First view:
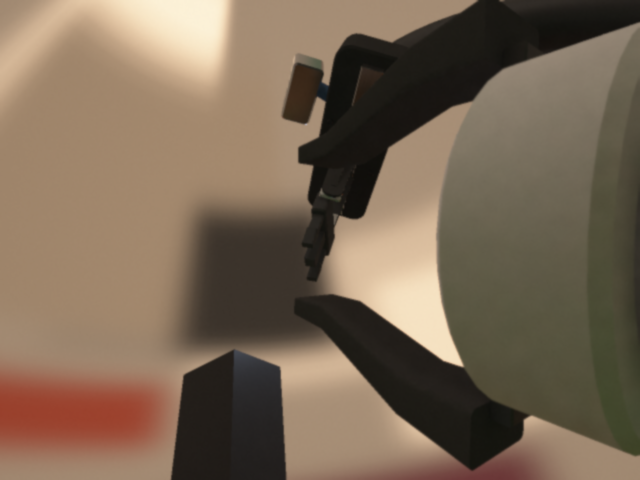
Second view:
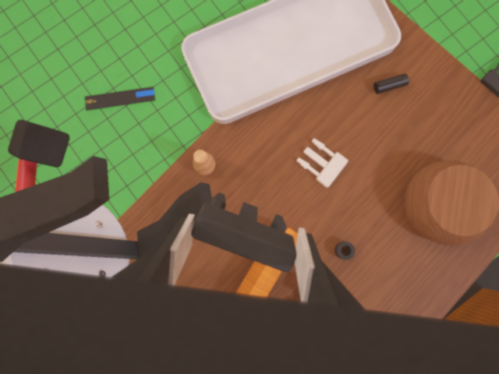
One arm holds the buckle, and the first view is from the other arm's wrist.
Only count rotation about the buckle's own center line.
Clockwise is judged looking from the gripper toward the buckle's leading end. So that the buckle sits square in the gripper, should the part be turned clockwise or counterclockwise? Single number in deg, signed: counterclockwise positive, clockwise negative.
14.2
